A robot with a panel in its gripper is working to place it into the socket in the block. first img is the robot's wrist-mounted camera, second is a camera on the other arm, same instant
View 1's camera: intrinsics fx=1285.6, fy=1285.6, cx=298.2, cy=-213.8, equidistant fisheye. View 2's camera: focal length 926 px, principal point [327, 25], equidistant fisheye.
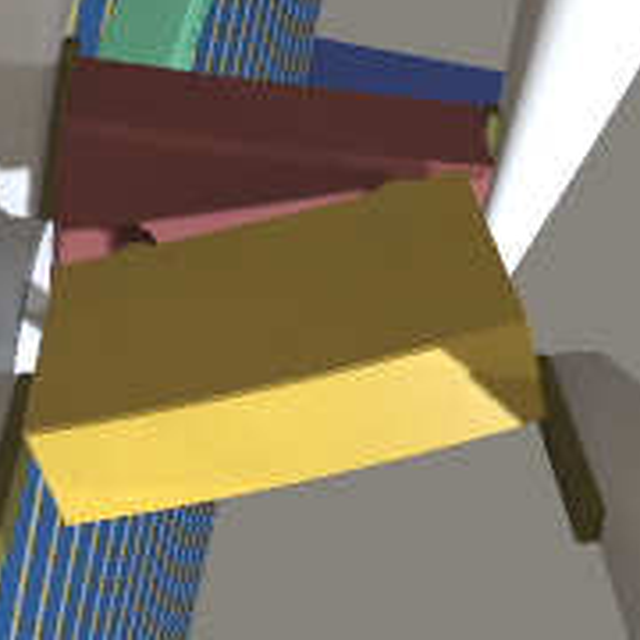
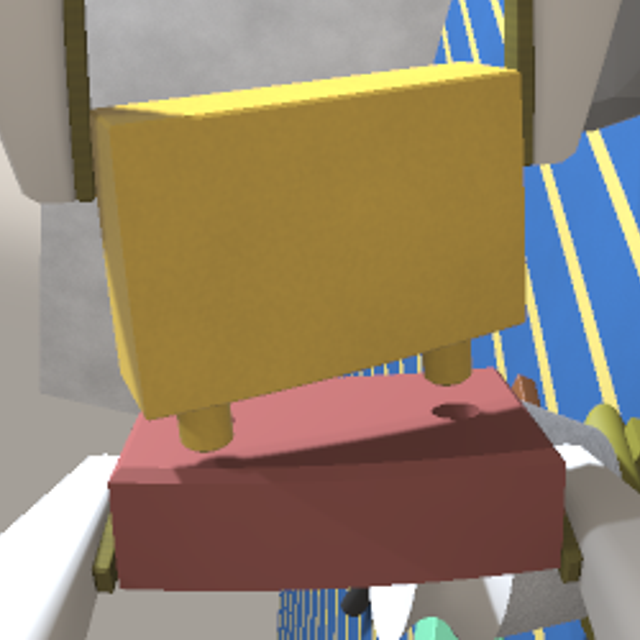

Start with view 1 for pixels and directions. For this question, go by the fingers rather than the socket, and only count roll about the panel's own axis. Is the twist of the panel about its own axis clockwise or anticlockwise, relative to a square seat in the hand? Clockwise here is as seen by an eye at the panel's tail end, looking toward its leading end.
anticlockwise
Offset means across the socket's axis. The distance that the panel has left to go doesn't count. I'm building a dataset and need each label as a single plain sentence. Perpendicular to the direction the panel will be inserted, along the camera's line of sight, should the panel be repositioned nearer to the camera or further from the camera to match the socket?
It should be repositioned further from the camera.
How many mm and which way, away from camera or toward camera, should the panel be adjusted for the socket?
7.6 mm away from the camera.
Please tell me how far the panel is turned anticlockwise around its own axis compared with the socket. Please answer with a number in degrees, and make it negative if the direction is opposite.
22
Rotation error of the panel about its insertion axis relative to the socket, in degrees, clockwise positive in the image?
-22
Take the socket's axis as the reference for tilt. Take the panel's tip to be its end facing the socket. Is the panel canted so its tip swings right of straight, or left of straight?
Left
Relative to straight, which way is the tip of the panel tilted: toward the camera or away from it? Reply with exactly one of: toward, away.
away
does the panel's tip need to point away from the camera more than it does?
no
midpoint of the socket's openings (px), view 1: [258, 260]
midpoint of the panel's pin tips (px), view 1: [268, 232]
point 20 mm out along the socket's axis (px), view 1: [254, 369]
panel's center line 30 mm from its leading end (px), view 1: [282, 379]
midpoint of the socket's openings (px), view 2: [334, 418]
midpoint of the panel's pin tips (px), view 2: [333, 410]
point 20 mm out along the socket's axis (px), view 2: [329, 269]
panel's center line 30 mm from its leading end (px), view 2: [316, 171]
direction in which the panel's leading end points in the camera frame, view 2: [0.07, 0.99, 0.08]
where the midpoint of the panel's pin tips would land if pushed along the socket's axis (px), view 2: [334, 440]
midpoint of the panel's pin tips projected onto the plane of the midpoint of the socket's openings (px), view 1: [268, 212]
